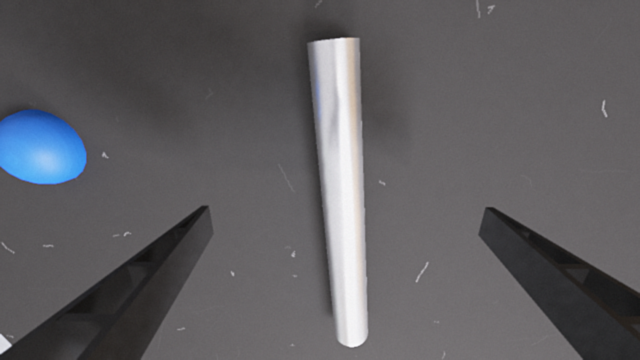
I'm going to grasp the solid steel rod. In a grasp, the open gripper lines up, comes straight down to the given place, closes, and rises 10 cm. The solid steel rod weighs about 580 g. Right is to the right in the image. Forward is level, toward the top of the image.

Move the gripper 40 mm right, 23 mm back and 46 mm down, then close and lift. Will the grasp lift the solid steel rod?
Yes.

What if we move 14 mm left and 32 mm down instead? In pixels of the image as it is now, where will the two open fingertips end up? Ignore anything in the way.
[206, 185] and [419, 186]

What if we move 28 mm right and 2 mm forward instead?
[283, 215] and [556, 216]

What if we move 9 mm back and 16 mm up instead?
[199, 266] and [499, 268]

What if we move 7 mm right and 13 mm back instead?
[233, 247] and [491, 248]
